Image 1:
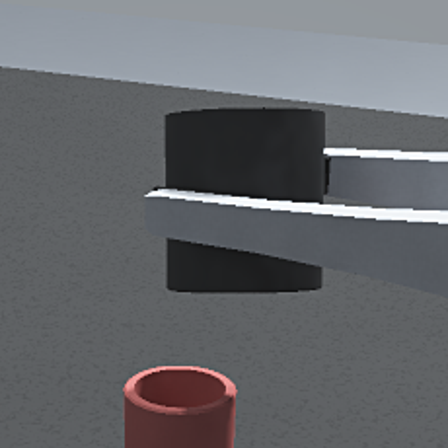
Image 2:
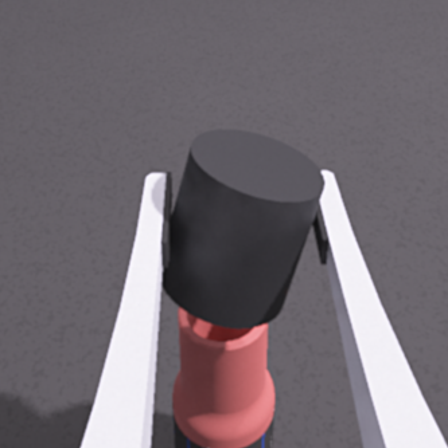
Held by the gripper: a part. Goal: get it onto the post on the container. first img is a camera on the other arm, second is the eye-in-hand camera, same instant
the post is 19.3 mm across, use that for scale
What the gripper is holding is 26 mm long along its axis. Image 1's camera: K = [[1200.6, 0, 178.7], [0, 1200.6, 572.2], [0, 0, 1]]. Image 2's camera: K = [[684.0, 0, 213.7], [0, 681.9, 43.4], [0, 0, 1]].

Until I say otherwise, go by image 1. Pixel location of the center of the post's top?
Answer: (180, 387)

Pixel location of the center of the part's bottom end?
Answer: (244, 288)

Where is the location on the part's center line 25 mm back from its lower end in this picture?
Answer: (244, 122)

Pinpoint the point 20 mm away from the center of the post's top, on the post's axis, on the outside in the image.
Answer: (182, 274)

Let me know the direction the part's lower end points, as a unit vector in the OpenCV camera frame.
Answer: [0.01, 0.96, 0.28]

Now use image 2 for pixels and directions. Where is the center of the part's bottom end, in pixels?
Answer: (220, 282)

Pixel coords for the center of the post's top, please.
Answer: (222, 311)

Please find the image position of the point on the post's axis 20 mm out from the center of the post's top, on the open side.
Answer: (222, 239)

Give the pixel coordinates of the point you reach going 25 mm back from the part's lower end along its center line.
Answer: (256, 167)

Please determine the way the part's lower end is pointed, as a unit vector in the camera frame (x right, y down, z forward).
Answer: [-0.25, 0.92, 0.30]

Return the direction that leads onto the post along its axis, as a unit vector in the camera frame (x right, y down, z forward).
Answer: [0.01, 0.90, 0.44]

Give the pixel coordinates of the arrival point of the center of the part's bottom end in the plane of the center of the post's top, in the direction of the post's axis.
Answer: (221, 354)

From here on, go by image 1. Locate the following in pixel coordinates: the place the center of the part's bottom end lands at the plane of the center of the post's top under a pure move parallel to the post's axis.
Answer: (239, 399)

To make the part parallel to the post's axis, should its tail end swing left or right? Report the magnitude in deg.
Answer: right, 2°

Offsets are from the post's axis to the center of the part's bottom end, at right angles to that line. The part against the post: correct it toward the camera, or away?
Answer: away

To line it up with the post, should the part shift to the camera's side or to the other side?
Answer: the other side

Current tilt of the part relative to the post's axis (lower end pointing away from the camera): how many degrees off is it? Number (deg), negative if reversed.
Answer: -17

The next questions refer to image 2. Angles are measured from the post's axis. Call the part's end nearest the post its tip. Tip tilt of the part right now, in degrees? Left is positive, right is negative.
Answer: +15°

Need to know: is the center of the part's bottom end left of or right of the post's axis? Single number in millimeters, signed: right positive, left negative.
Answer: 0

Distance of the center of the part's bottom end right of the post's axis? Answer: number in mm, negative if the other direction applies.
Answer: 0
